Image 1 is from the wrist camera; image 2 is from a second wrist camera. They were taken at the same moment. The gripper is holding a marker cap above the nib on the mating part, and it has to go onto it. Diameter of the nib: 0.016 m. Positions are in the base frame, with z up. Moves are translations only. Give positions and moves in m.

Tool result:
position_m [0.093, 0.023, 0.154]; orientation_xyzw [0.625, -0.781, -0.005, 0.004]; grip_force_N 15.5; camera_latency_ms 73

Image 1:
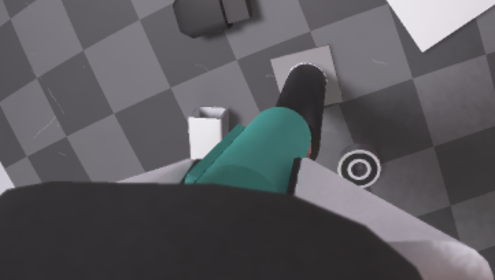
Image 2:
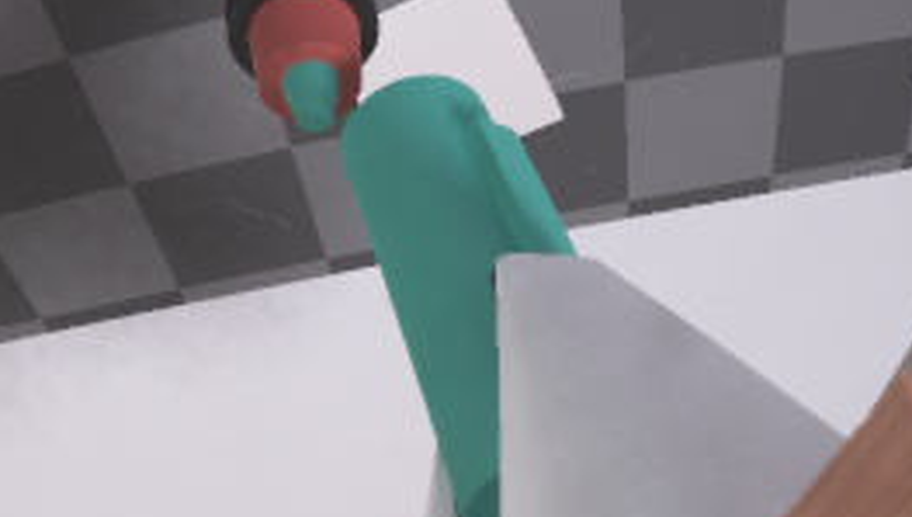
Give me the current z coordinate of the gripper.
0.154
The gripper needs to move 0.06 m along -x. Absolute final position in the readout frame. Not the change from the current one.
[0.033, 0.023, 0.154]
